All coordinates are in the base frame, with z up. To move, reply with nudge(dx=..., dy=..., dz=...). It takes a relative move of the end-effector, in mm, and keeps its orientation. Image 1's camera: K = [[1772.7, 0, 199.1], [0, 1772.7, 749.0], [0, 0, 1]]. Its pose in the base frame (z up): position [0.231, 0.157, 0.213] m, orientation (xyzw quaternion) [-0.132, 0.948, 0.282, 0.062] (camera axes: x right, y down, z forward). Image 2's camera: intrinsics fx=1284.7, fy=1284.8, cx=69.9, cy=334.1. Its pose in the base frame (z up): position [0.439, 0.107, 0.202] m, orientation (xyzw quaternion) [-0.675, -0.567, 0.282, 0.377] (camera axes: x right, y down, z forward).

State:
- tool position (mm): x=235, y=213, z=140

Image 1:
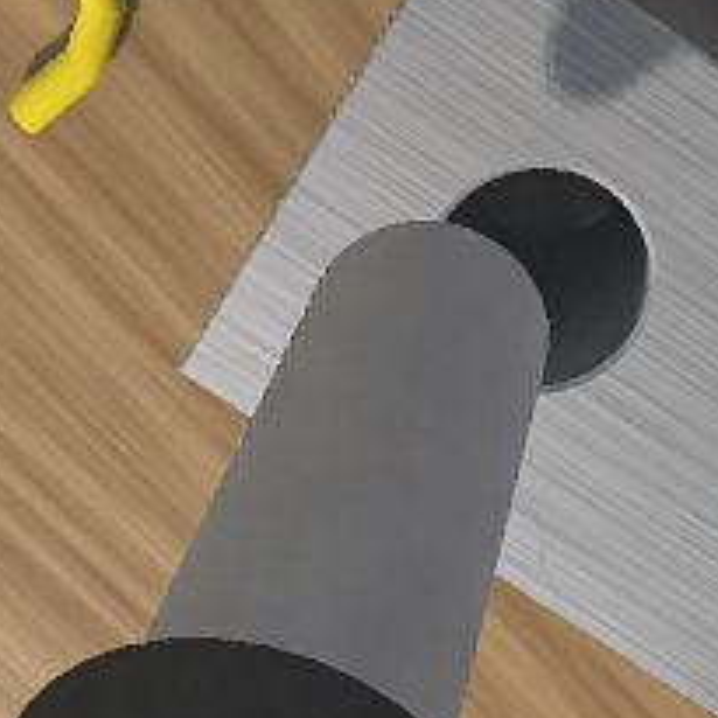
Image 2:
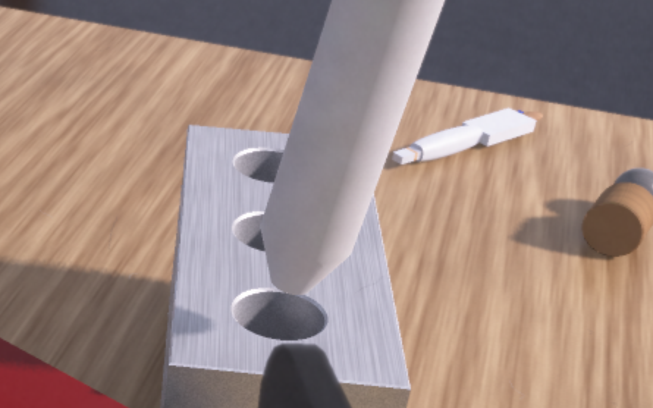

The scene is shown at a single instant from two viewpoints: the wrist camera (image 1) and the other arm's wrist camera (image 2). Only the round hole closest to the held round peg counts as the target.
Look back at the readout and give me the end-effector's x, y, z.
x=235, y=213, z=140

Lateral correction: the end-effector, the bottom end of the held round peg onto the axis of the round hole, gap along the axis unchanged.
nudge(dx=-8, dy=2, dz=0)
